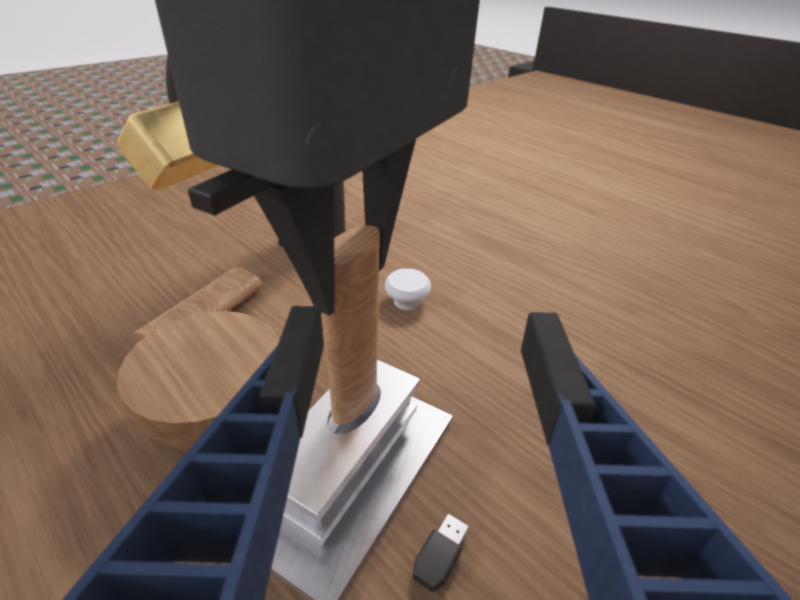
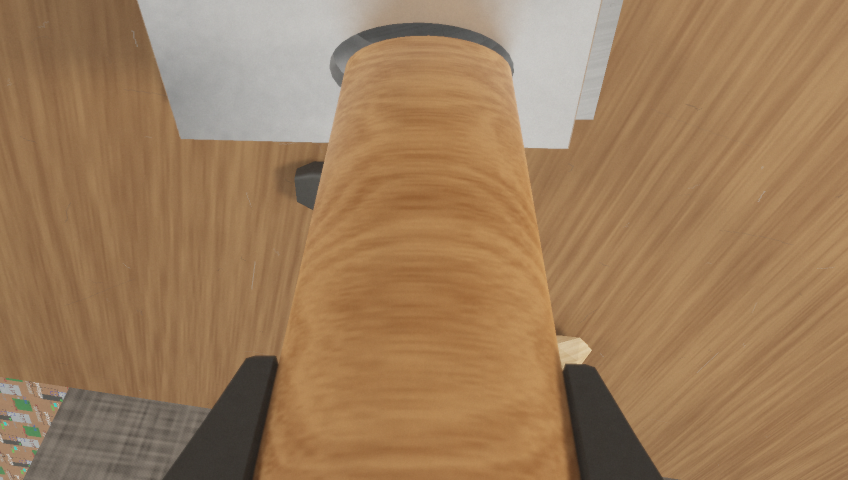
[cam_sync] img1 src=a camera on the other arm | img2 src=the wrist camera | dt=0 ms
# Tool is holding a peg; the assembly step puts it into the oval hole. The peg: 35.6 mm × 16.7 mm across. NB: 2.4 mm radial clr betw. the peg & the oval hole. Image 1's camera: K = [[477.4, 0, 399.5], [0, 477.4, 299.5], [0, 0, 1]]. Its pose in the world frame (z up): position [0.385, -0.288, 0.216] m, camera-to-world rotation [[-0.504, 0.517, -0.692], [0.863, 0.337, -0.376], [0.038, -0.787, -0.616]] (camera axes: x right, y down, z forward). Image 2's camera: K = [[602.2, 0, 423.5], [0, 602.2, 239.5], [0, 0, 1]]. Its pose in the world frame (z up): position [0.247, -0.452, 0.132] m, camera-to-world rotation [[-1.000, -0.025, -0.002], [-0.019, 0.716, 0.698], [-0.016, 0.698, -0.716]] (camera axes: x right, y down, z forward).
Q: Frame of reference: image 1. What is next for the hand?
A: Shift the peg 2 mm closer to the camera. Then guide it straight in.
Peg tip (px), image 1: (355, 400)
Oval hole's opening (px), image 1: (355, 406)
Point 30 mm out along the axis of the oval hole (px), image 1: (353, 367)
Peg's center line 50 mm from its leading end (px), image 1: (353, 331)
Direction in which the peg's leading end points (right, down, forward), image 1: [-0.04, 0.79, 0.62]
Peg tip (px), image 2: (428, 72)
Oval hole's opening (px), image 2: (421, 70)
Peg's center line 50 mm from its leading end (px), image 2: (424, 233)
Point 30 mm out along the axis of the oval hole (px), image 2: (418, 151)
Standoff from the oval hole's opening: 3 mm
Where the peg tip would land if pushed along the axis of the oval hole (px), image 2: (428, 66)
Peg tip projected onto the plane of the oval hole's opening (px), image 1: (355, 403)

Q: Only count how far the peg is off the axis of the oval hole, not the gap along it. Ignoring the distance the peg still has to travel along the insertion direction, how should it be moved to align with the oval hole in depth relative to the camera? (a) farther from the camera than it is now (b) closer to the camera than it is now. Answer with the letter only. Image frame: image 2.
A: a

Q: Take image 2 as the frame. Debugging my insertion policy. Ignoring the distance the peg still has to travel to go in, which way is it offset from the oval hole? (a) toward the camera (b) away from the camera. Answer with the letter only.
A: a
